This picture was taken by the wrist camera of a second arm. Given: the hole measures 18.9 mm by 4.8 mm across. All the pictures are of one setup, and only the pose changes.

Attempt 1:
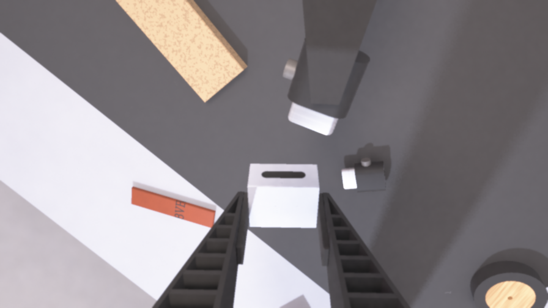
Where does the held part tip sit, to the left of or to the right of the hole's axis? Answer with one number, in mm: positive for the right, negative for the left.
9.9

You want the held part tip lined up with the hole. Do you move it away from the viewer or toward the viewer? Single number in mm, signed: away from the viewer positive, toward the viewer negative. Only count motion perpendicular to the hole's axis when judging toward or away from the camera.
0.1

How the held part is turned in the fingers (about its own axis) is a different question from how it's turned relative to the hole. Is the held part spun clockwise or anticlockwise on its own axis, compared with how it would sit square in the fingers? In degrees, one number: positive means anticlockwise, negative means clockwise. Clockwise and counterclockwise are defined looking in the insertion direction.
-14

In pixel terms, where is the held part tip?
(309, 125)

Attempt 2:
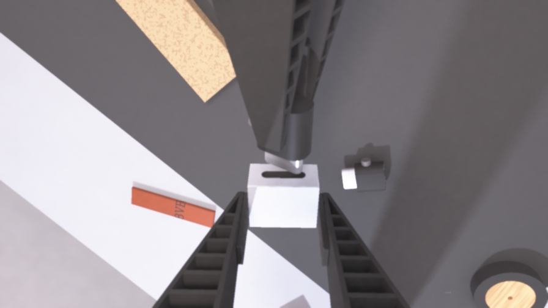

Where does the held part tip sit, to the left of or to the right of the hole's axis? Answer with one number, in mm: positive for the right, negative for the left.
-0.1

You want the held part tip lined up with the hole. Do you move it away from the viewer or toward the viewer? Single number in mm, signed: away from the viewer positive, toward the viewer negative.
-4.0

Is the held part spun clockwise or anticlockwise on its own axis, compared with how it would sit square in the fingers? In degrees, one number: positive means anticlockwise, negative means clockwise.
-6

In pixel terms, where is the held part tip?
(283, 165)

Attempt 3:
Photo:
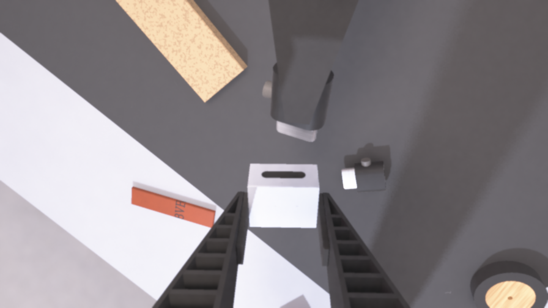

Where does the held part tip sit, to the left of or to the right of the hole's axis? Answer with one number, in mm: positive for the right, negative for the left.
4.9

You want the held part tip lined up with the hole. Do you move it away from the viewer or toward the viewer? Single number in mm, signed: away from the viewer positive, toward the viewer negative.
-14.4

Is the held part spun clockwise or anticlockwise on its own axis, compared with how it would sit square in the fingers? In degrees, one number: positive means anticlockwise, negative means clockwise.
-17

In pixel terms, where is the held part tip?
(295, 134)

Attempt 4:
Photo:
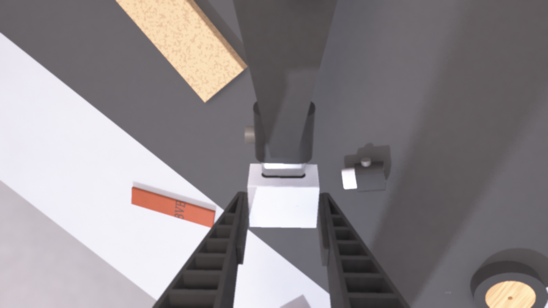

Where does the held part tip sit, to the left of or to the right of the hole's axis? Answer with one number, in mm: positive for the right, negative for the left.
0.0

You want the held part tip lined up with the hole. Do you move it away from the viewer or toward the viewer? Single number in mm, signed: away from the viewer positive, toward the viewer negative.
0.0

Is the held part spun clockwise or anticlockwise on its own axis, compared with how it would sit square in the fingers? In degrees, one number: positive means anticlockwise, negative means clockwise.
0

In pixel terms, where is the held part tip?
(283, 172)

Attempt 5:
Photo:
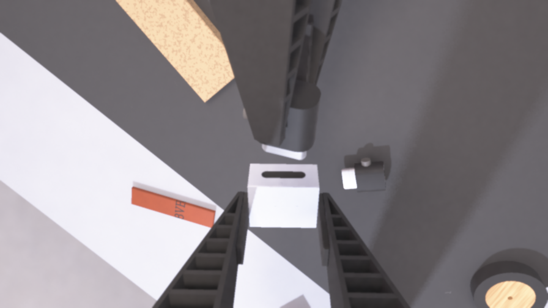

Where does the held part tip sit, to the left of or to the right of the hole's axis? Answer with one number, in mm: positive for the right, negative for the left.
0.1

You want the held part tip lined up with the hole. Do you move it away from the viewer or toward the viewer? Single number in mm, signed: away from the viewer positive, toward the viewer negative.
1.8

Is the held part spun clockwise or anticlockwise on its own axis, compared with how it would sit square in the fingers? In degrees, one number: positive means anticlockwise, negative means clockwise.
8

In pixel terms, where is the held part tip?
(283, 152)

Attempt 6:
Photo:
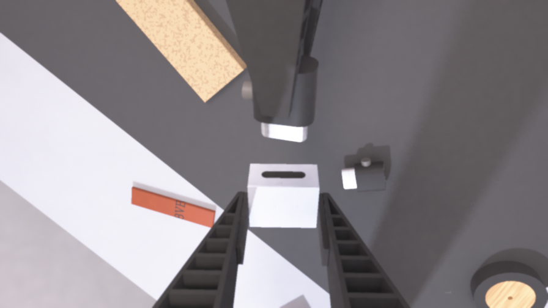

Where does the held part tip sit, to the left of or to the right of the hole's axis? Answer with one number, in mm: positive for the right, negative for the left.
0.1

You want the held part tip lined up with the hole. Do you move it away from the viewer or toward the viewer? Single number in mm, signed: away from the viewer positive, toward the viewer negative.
0.0

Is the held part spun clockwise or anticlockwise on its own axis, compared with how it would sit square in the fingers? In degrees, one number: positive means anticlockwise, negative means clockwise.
2

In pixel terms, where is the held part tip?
(284, 136)

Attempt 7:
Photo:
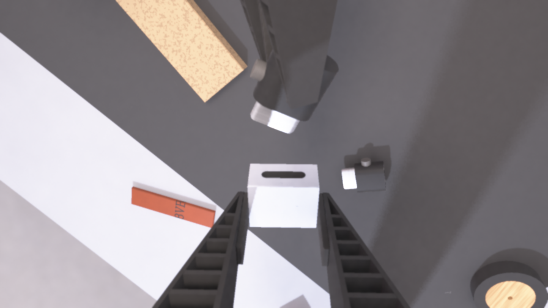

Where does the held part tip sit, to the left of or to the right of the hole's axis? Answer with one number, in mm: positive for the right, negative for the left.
-4.9

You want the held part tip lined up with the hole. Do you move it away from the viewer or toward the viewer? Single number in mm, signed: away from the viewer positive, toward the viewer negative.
-0.4

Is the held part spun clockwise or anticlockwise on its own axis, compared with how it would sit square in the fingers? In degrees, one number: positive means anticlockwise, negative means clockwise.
-17

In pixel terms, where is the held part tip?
(271, 123)
